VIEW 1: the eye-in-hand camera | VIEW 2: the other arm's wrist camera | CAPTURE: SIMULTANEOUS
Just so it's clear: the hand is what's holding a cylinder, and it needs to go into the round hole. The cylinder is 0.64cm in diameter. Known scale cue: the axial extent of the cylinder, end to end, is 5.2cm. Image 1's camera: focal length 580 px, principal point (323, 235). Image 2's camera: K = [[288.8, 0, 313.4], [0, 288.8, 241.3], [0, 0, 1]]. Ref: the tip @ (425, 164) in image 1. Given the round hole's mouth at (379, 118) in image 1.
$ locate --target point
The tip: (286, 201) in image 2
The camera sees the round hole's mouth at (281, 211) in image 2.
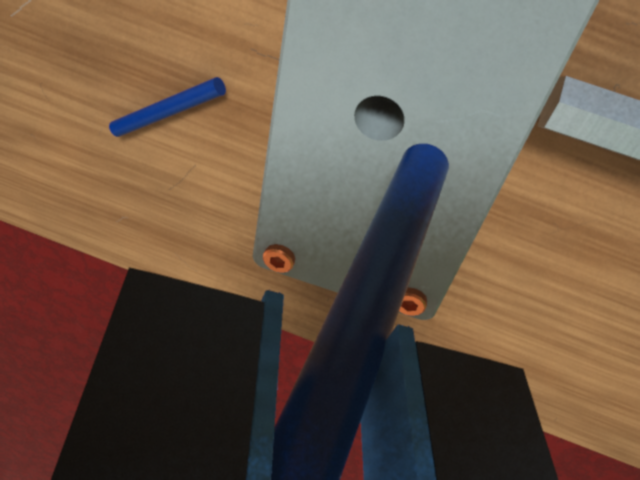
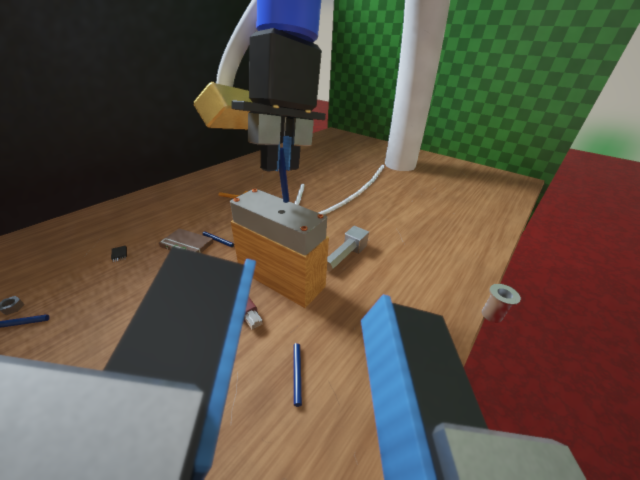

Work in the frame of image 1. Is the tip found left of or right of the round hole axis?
right

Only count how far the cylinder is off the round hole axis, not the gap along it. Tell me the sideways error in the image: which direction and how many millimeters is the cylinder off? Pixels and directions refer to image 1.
Right, 8 mm

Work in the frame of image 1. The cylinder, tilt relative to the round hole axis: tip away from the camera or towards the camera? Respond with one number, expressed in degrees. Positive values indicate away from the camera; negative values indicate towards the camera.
1.3

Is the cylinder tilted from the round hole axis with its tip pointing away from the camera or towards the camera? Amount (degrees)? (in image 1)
away, 1.3 degrees

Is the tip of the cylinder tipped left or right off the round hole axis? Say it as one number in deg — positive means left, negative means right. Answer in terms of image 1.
-5.1

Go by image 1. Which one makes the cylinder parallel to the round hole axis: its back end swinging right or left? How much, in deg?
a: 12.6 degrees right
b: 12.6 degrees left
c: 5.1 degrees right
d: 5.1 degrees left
c
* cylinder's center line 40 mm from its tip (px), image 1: (324, 408)
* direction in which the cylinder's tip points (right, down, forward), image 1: [0.34, -0.61, 0.72]
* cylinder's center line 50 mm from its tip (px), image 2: (280, 151)
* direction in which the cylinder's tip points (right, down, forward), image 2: [0.04, 0.76, 0.65]
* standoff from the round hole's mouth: 8 mm
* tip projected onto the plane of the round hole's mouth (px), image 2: (286, 208)
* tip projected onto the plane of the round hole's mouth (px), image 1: (432, 132)
